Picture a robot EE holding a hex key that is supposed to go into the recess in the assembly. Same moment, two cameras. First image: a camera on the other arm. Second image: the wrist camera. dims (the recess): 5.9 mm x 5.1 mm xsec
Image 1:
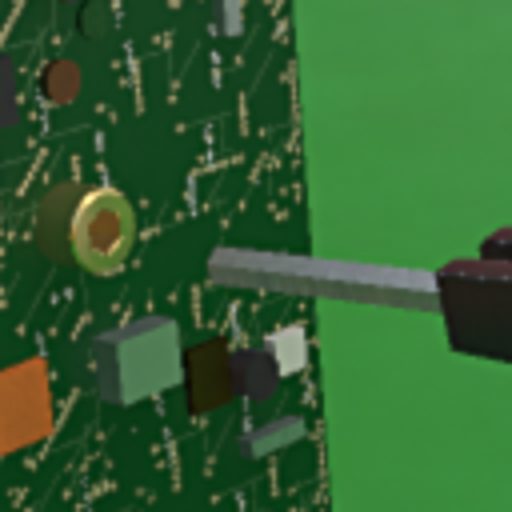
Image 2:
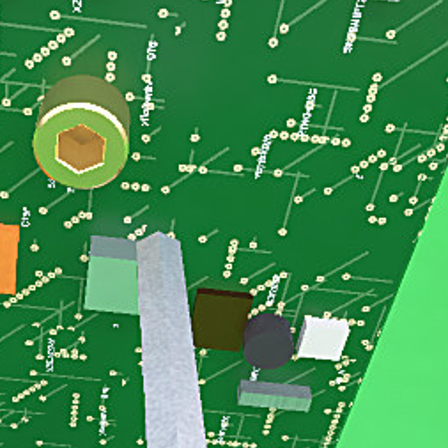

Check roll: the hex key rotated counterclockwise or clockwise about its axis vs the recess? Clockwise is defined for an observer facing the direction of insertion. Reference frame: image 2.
Counterclockwise
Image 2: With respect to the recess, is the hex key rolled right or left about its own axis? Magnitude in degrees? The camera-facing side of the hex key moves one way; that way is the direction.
8° left
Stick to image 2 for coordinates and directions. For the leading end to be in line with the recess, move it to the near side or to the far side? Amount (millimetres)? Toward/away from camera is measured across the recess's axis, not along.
5.9 mm to the near side
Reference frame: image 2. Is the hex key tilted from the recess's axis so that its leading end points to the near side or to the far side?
Far side
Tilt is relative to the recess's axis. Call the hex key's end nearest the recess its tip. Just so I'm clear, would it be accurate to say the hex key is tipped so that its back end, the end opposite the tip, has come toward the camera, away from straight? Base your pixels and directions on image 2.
Yes
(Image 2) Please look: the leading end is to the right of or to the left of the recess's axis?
Right
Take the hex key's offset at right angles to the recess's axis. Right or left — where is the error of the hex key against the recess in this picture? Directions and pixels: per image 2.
Right
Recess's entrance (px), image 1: [105, 232]
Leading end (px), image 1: [220, 265]
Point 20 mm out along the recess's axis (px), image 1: [216, 257]
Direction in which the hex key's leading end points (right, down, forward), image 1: [-0.71, -0.10, 0.69]
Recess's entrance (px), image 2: [80, 149]
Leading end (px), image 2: [158, 251]
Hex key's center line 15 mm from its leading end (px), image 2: [165, 334]
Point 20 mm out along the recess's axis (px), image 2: [66, 252]
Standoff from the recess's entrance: 10.3 mm
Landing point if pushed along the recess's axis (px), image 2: [158, 200]
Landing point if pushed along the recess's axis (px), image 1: [164, 253]
